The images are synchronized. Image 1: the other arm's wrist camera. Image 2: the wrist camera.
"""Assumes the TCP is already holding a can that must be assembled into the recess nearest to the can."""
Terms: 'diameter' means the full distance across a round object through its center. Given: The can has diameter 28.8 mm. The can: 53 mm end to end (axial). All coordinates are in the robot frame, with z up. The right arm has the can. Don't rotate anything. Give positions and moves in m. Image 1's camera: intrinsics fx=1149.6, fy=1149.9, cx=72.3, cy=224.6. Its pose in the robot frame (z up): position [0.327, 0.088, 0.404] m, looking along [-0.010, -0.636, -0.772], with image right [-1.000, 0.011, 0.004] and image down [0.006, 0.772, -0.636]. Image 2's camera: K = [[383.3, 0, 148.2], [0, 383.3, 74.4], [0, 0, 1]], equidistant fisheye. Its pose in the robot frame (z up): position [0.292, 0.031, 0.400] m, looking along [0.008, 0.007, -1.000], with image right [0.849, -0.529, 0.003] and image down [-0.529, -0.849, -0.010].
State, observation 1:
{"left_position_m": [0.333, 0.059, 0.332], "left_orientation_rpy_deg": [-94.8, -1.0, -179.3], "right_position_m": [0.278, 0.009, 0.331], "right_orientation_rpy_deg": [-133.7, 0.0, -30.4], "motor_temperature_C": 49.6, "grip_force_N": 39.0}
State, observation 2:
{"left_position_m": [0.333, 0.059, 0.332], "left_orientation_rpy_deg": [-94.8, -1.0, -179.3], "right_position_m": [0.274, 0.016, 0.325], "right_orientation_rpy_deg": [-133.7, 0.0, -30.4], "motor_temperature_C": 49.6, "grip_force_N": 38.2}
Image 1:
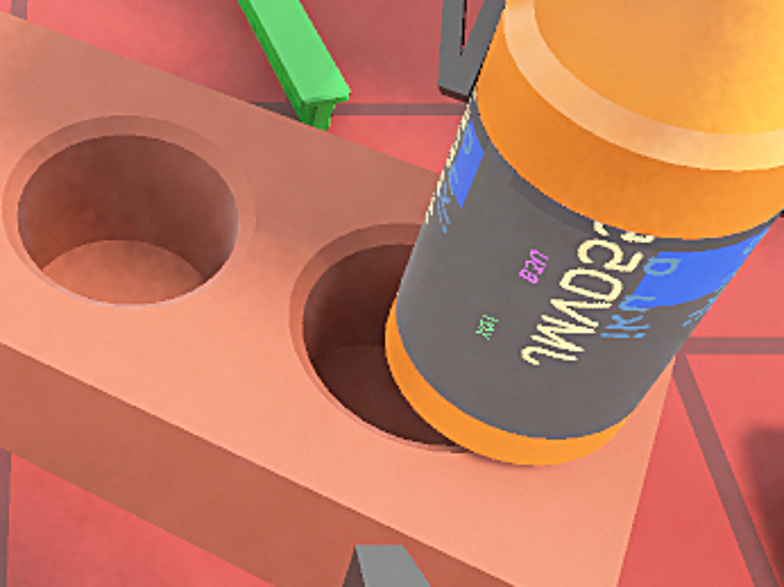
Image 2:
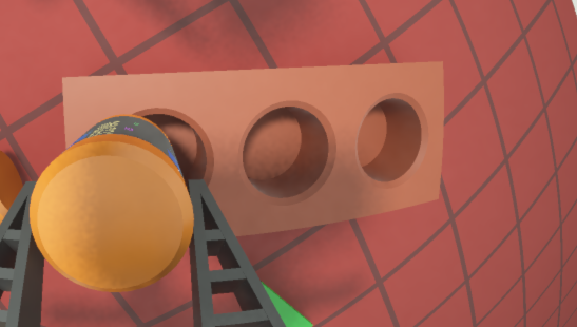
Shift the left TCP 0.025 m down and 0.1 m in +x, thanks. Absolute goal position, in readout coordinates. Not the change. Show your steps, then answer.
Now at [0.333, 0.059, 0.332]
Move by [0.100, 0.000, -0.025]
x: 0.333 + 0.100 = 0.433
y: 0.059 + 0.000 = 0.059
z: 0.332 - 0.025 = 0.307
Answer: [0.433, 0.059, 0.307]
